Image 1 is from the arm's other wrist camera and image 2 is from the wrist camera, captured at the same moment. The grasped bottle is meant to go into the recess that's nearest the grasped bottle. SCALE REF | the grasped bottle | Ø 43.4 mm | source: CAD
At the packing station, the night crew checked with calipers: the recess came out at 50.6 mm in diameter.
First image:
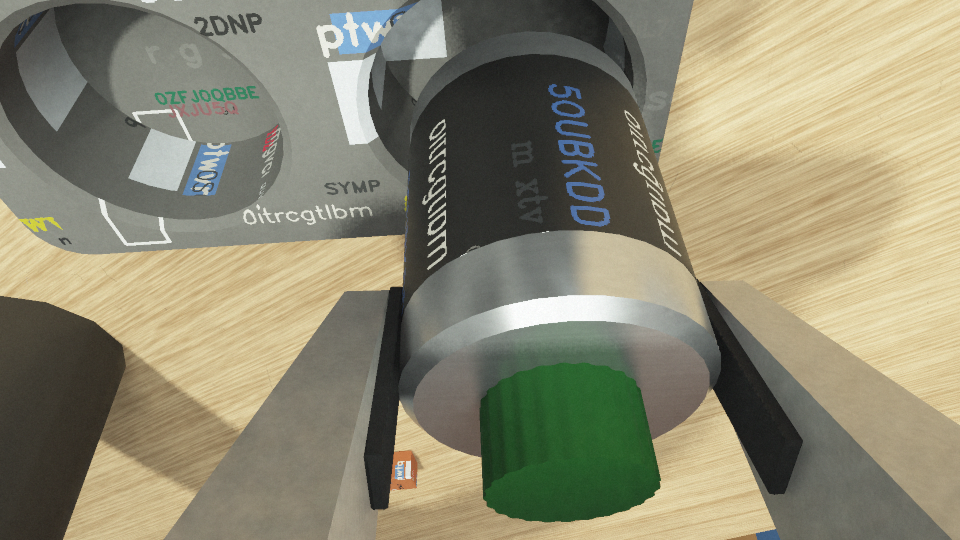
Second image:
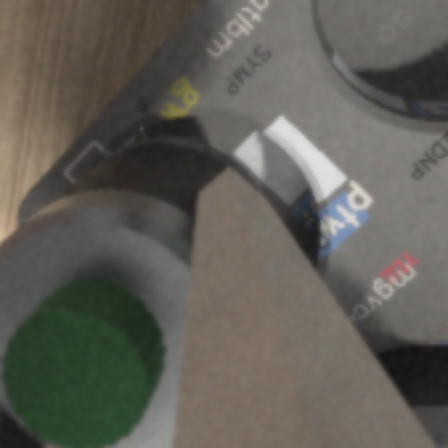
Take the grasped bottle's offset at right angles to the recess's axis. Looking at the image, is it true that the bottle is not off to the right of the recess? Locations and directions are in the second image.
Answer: Yes

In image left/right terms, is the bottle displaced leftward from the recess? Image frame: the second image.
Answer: Yes
